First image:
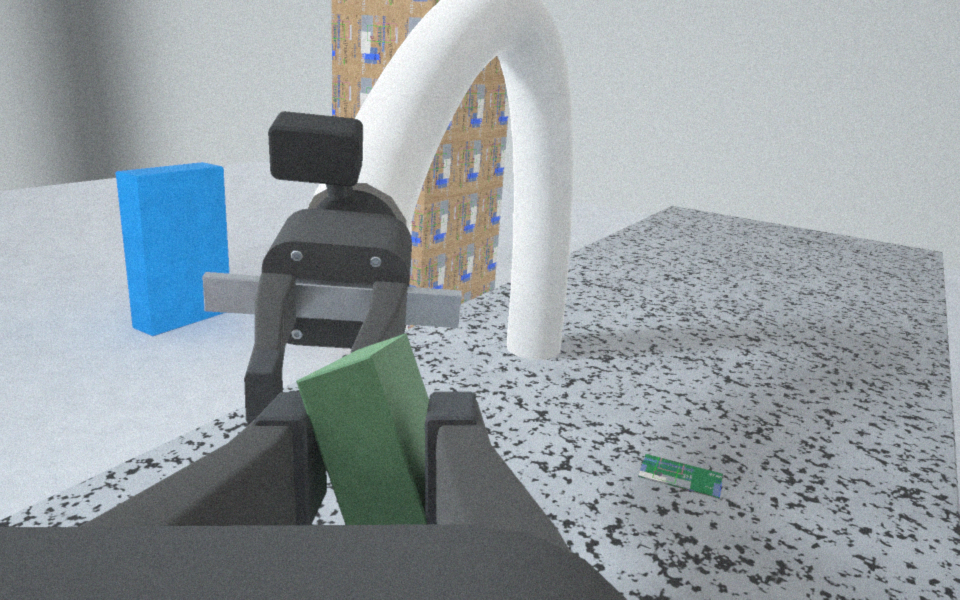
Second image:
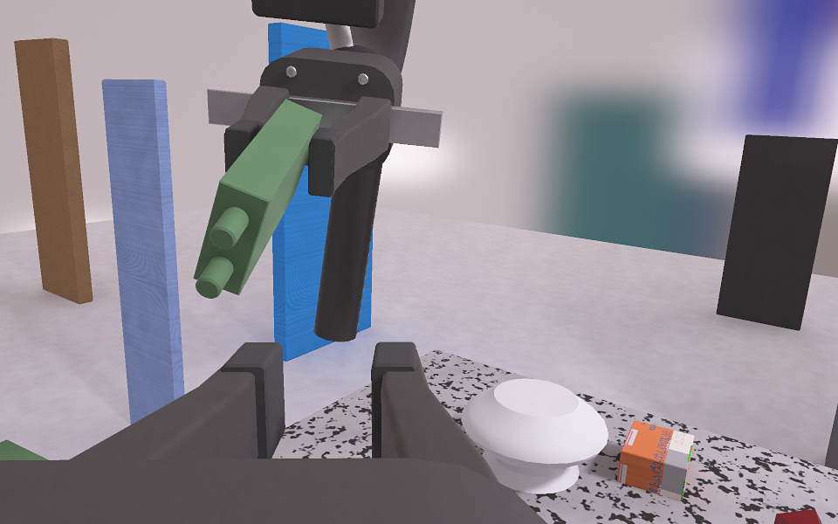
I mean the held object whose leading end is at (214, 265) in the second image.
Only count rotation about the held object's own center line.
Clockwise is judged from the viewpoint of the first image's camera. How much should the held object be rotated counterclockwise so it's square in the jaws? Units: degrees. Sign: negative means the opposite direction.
-19
